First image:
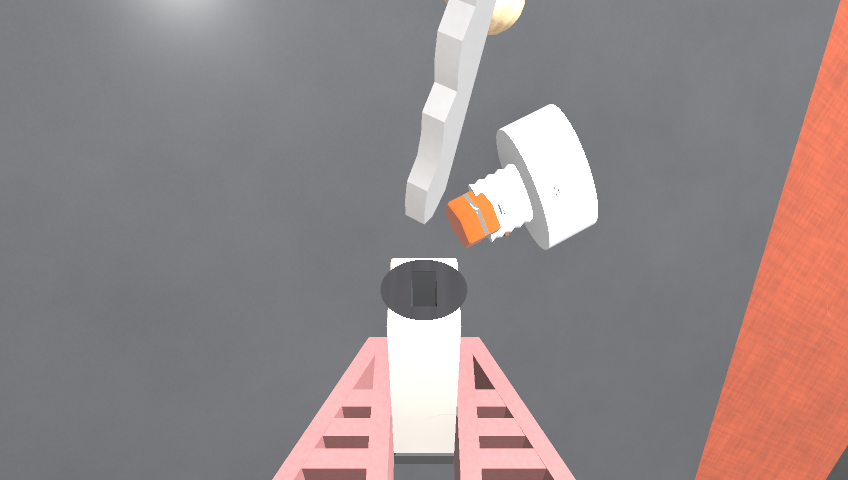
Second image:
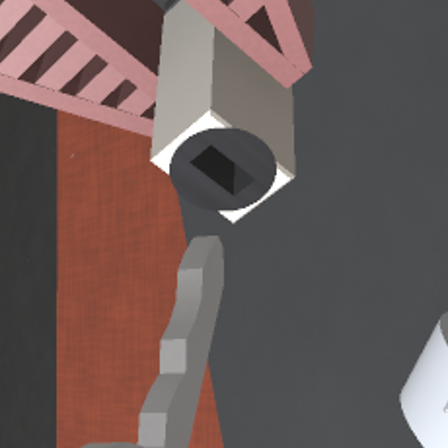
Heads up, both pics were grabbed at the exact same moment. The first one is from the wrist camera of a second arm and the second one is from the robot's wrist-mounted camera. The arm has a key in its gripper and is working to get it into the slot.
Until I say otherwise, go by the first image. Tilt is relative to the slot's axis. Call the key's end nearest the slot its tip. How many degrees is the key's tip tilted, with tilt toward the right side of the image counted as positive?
-11°
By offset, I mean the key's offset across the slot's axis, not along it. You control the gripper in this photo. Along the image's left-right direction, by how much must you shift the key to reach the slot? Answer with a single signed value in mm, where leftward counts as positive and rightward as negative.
-0.7 mm
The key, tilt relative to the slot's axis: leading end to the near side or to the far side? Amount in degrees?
1° to the far side
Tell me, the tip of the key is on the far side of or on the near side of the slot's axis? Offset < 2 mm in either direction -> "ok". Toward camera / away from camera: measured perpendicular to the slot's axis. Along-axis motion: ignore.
near side
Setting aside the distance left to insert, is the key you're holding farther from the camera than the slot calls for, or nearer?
Nearer
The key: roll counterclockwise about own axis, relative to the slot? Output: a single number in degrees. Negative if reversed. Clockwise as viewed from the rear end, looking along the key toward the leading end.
-29
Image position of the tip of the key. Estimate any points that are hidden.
[418, 215]
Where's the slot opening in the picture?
[423, 288]
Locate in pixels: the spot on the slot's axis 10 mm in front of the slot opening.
[423, 234]
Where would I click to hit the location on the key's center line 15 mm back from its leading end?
[444, 110]
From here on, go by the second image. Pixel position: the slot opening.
[222, 170]
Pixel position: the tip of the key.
[208, 242]
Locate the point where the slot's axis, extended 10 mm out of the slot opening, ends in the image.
[220, 227]
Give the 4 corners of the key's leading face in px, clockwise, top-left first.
[193, 237], [217, 235], [223, 247], [198, 249]
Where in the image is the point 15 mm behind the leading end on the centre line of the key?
[182, 354]
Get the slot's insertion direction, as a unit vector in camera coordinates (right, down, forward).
[0.11, -0.74, 0.66]
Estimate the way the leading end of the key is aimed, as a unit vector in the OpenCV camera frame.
[0.24, -0.81, 0.54]
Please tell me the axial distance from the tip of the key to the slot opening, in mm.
14.9
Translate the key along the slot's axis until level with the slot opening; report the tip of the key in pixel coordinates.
[211, 156]
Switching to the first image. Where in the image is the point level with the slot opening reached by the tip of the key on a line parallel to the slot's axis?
[419, 300]
